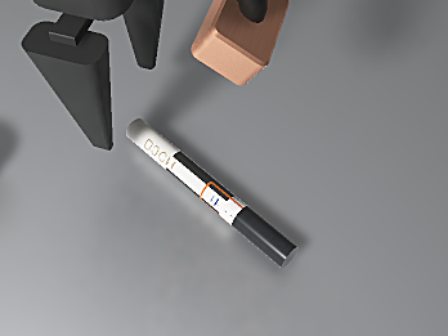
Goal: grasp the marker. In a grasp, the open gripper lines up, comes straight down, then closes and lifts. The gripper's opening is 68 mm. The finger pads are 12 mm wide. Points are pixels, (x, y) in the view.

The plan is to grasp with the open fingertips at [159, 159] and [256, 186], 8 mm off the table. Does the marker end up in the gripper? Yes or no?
No
